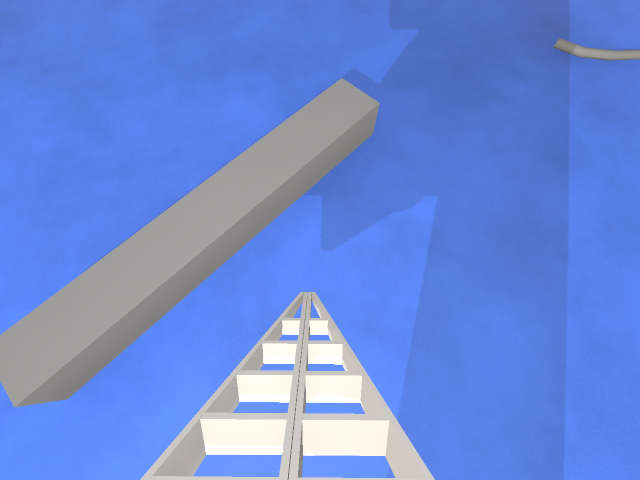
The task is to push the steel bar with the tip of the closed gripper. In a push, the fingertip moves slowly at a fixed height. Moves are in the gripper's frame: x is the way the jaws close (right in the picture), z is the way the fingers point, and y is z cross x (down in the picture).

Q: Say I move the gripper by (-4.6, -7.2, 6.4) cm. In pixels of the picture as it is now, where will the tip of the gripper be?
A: (233, 133)

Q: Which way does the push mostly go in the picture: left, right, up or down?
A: up

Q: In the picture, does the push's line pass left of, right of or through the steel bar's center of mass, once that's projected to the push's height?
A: Right of it

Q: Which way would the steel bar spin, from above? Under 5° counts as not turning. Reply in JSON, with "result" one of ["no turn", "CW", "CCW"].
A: {"result": "CCW"}

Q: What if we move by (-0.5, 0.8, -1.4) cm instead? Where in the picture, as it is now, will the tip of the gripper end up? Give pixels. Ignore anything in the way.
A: (294, 327)

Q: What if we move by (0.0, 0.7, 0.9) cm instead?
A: (308, 298)

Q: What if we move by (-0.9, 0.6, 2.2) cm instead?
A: (292, 285)

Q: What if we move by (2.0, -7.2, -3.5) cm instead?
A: (374, 125)

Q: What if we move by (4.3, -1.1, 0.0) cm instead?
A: (402, 274)
